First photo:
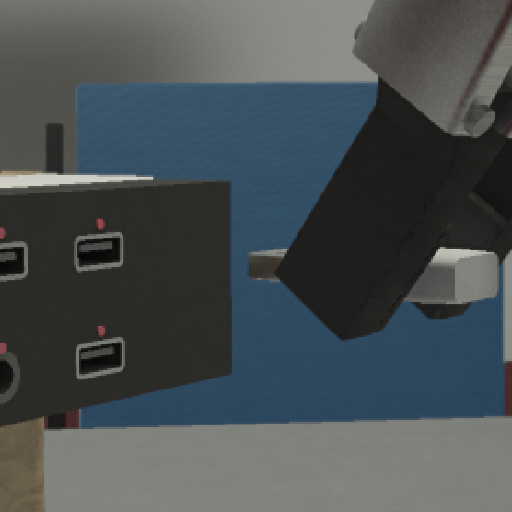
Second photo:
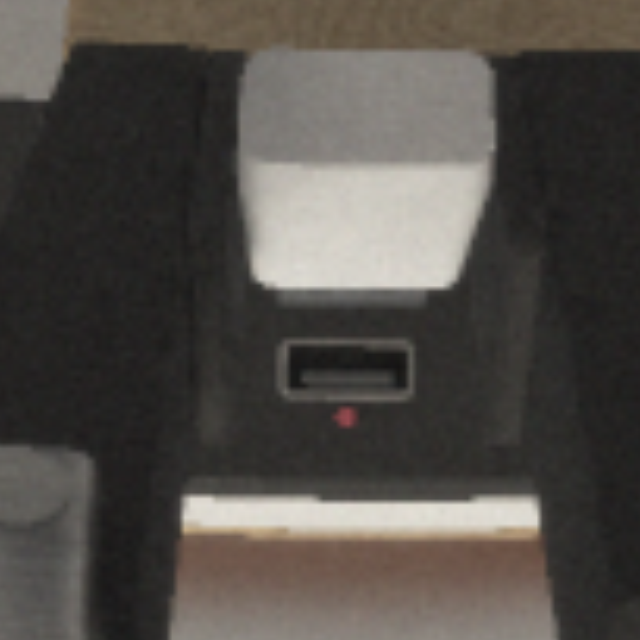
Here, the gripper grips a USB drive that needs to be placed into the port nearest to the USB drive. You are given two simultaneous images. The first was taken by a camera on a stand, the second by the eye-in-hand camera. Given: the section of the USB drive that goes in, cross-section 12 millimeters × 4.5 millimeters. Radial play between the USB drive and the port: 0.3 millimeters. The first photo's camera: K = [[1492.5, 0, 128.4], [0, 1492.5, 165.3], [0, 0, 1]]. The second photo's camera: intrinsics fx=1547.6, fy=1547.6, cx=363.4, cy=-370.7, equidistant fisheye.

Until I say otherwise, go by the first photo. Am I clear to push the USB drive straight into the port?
Yes. It's lined up and straight, so slide it straight in.
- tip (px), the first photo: [266, 263]
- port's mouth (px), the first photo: [99, 251]
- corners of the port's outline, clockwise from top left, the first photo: [77, 240], [120, 236], [120, 262], [77, 267]
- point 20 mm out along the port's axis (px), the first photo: [179, 256]
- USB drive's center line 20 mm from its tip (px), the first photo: [362, 269]
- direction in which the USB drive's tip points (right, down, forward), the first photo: [-0.76, -0.01, 0.65]
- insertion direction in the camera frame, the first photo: [-0.76, -0.01, 0.65]
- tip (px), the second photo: [351, 279]
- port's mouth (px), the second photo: [346, 369]
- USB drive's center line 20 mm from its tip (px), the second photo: [358, 211]
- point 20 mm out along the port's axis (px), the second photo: [349, 330]
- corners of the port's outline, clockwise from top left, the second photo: [287, 345], [406, 346], [407, 393], [286, 391]
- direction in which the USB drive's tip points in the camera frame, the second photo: [-0.03, 0.62, 0.79]
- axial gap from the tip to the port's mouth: 40 mm
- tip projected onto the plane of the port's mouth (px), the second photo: [346, 368]
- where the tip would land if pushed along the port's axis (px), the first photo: [99, 252]
